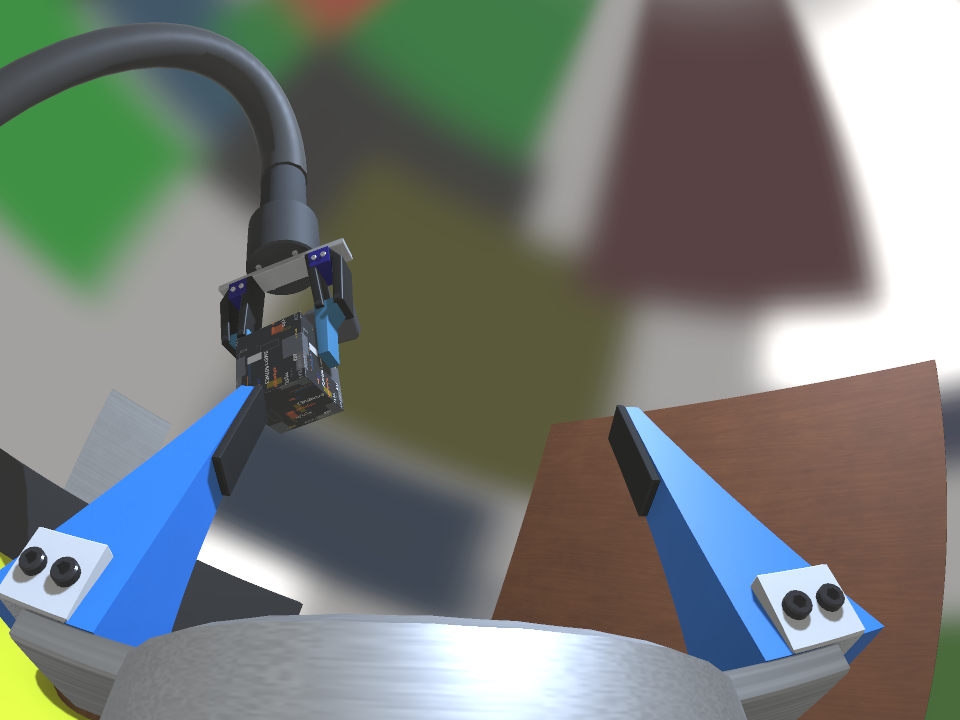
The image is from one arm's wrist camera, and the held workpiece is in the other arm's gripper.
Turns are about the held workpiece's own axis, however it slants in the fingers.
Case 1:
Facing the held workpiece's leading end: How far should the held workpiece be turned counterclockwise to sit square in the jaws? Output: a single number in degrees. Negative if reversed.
-4.5

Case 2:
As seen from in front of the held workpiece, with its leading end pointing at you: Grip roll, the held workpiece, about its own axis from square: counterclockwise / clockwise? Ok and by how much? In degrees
Counterclockwise, 4.5°
